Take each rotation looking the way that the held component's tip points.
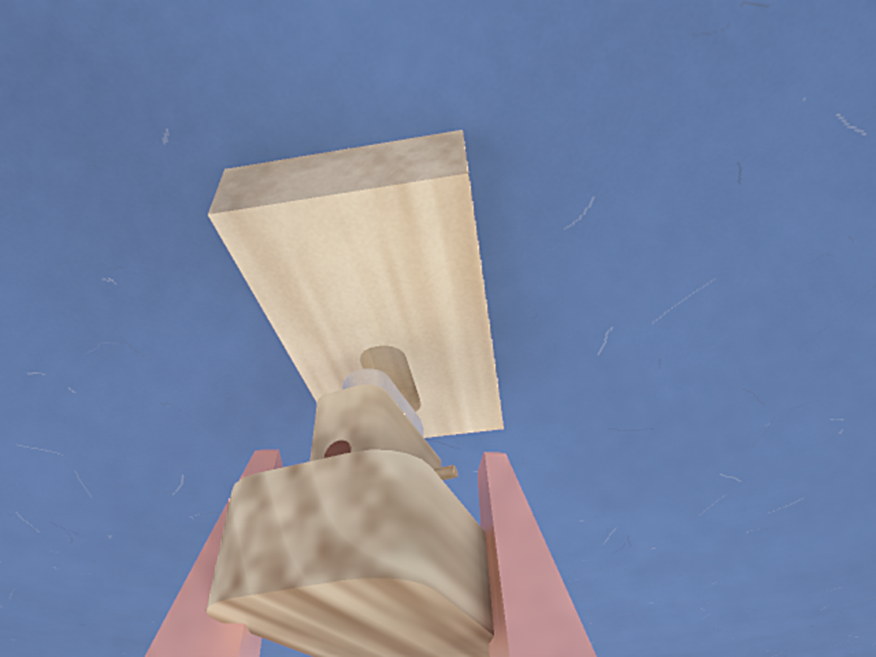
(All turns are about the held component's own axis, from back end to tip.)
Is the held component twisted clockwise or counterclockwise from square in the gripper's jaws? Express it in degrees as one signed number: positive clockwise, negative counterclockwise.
-25
